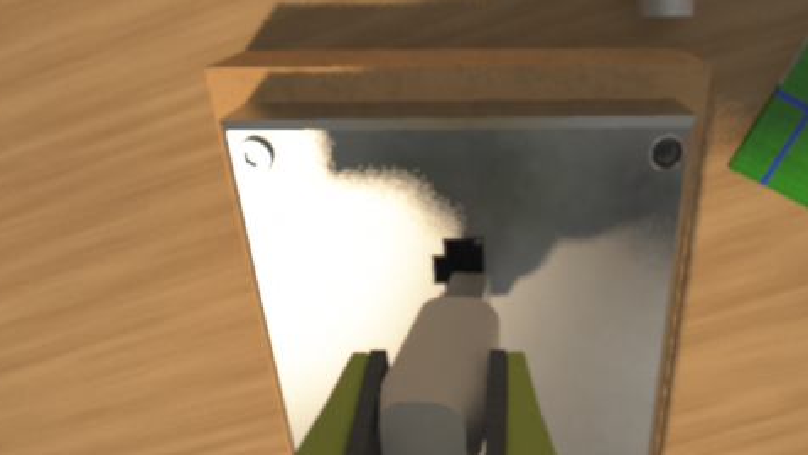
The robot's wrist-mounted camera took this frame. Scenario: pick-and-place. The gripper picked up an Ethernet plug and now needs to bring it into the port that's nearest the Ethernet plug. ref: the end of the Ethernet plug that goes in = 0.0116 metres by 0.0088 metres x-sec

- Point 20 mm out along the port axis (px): (462, 318)
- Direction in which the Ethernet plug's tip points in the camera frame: [0.09, -0.48, 0.87]
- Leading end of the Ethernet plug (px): (472, 303)
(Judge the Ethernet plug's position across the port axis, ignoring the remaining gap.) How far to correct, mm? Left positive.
1.7 mm
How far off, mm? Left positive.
-1.7 mm
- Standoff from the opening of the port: 8.3 mm
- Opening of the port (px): (464, 269)
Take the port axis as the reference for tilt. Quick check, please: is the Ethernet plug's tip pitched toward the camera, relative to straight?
No
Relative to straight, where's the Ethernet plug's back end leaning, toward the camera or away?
It's leaning toward the camera.
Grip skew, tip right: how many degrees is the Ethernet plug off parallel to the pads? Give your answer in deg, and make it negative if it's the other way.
5.0
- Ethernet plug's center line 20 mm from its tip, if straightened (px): (472, 360)
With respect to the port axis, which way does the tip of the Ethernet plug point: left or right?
Right
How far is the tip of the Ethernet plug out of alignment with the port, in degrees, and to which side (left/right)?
7.8 degrees, right
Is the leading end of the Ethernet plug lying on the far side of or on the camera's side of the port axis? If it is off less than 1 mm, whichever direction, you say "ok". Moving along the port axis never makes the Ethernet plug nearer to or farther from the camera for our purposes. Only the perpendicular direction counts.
Far side
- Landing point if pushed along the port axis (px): (473, 283)
